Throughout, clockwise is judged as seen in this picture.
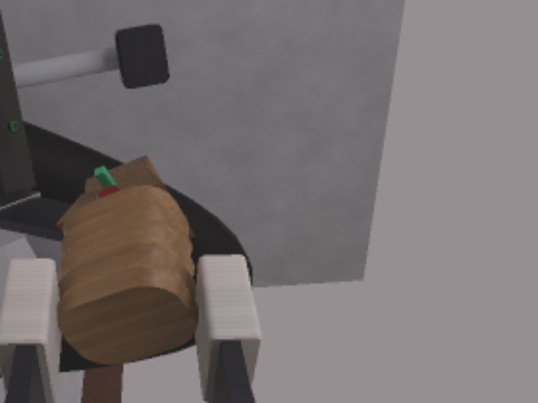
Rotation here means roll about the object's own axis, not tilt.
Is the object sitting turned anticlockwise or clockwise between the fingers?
Anticlockwise

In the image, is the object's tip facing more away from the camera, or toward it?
Away

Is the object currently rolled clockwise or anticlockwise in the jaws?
Anticlockwise
